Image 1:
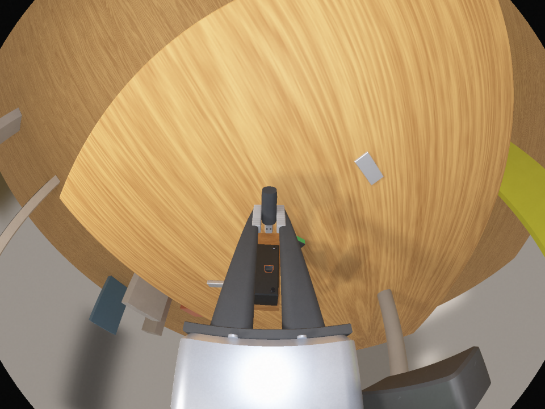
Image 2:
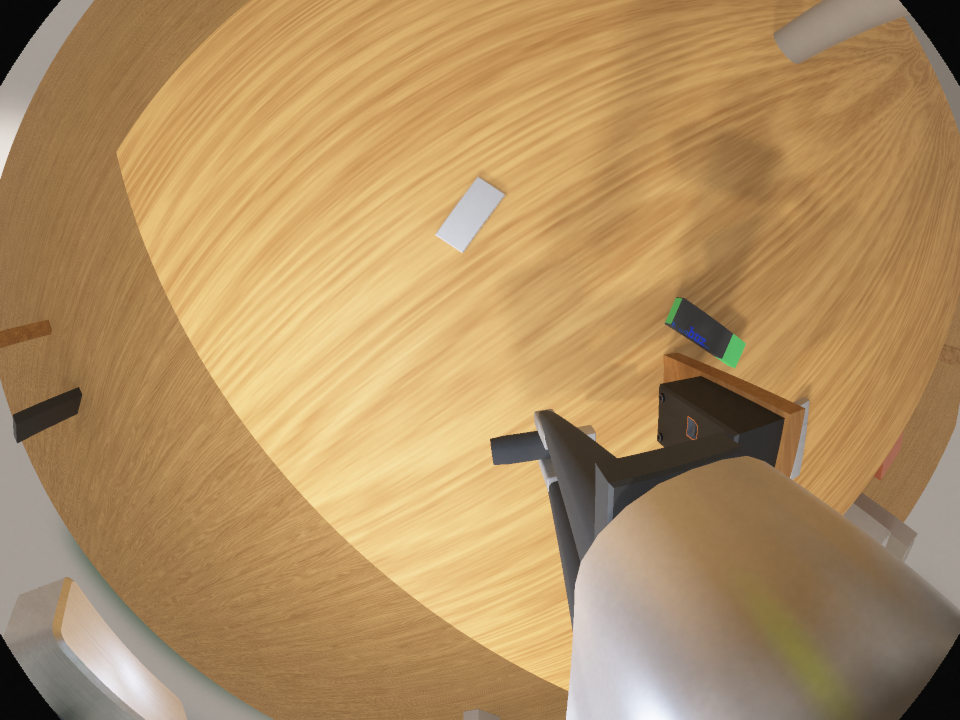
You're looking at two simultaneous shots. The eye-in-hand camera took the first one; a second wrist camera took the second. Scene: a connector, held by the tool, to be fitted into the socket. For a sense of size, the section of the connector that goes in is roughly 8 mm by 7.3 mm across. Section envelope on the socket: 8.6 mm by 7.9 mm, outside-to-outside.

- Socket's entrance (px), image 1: (268, 268)
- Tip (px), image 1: (268, 230)
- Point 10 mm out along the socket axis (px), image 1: (268, 263)
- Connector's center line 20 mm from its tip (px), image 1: (269, 214)
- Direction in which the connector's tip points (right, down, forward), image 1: [-0.02, 0.78, 0.63]
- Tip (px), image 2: (593, 435)
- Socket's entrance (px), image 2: (692, 429)
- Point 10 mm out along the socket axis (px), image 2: (673, 434)
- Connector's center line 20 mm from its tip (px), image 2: (550, 443)
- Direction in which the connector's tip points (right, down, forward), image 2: [0.99, -0.14, -0.03]
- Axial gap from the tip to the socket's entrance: 42.4 mm
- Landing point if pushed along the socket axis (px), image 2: (675, 418)
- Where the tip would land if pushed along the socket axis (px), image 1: (268, 256)
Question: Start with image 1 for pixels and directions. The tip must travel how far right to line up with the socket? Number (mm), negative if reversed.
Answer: 0.6
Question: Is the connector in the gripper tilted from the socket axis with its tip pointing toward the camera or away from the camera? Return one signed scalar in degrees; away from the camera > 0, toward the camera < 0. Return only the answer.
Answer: 0
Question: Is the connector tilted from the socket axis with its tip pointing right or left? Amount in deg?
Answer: 0 degrees
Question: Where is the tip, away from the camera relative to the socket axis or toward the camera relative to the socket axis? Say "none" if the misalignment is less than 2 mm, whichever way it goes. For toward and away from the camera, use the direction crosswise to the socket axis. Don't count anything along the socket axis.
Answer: Away
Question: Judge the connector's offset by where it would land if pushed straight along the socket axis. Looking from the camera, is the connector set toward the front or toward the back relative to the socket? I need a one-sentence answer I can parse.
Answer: It is set toward the back.
